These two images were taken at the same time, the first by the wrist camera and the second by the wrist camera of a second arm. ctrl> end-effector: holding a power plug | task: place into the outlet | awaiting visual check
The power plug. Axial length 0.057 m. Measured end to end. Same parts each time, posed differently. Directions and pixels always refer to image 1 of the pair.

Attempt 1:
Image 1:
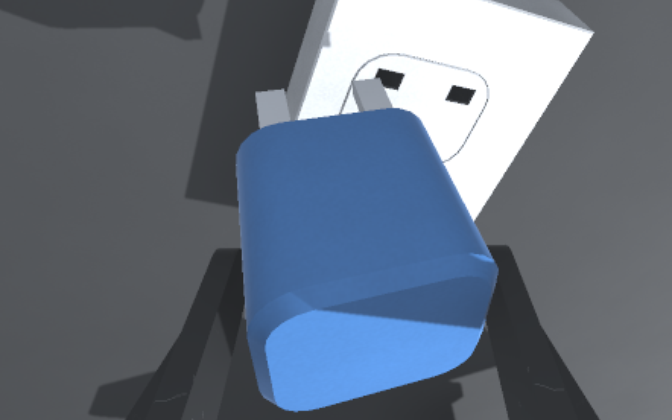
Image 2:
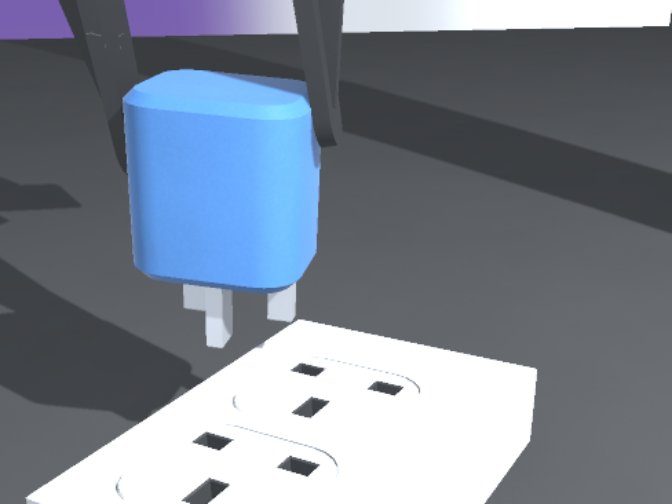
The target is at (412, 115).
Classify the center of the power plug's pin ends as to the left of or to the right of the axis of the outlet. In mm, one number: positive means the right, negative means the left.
-23

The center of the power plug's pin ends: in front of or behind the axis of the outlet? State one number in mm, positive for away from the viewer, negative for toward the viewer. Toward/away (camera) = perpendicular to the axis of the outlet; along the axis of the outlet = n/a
-15

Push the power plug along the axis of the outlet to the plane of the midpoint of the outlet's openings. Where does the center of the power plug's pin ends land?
(316, 96)

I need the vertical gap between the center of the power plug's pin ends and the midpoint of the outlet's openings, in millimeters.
11

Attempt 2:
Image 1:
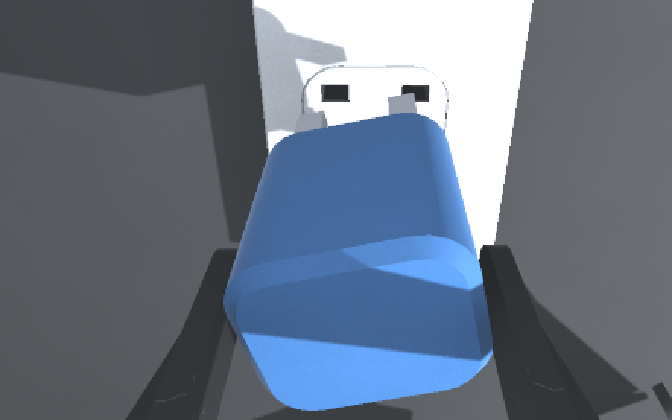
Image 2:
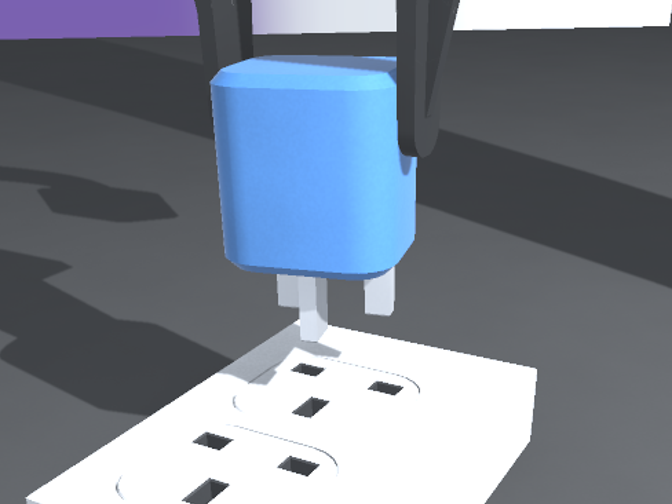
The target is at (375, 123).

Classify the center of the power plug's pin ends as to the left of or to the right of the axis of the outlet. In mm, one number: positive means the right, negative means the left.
-2

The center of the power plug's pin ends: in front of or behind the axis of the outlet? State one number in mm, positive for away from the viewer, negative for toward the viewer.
-4

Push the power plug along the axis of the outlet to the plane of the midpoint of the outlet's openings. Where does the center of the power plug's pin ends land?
(366, 111)

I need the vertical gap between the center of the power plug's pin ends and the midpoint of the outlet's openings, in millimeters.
16

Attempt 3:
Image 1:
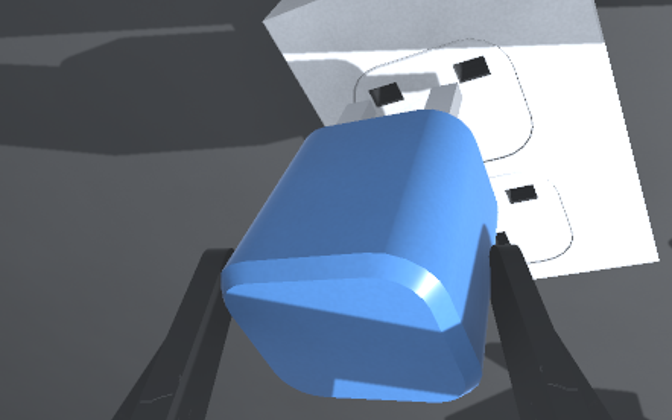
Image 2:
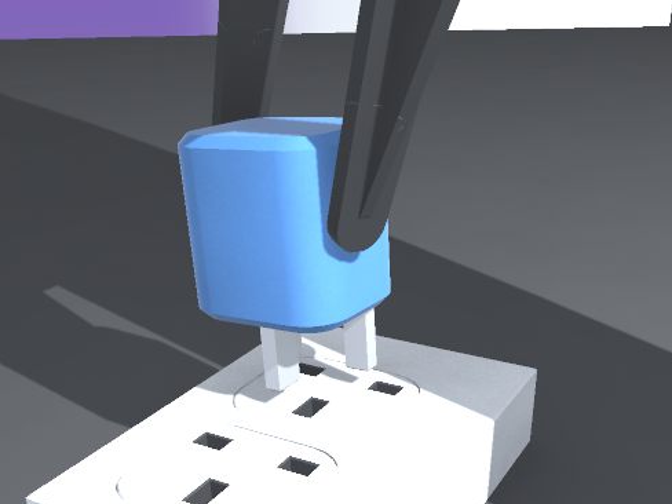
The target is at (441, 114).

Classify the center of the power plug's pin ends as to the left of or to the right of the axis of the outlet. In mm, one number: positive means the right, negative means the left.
-5

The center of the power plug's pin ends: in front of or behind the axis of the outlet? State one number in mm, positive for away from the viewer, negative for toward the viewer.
4

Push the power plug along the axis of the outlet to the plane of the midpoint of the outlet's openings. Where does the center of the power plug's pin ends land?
(418, 122)

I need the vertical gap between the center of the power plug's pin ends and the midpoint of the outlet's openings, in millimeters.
4

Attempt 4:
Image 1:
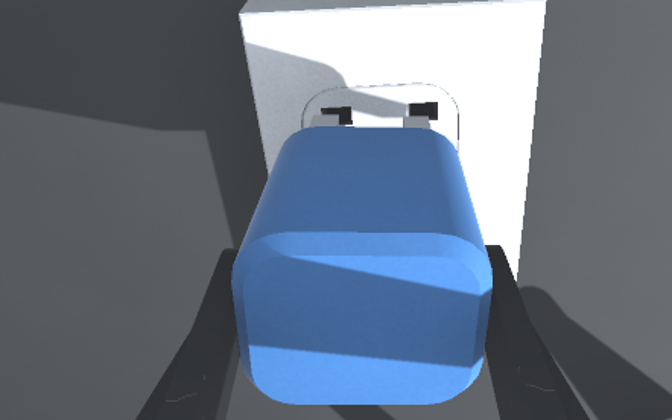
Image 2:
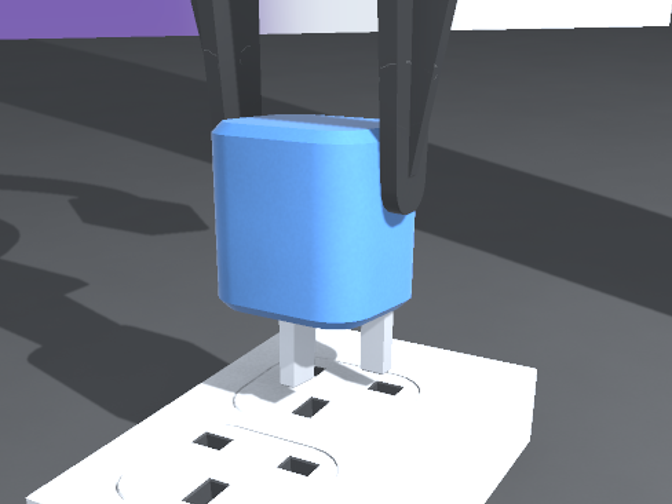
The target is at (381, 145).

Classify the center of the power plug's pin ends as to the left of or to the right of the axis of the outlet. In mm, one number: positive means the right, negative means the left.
-3

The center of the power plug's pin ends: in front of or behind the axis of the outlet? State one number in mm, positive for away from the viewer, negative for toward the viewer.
0

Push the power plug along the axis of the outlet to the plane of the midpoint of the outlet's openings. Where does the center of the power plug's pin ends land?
(370, 145)

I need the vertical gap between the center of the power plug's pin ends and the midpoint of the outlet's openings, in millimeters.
5
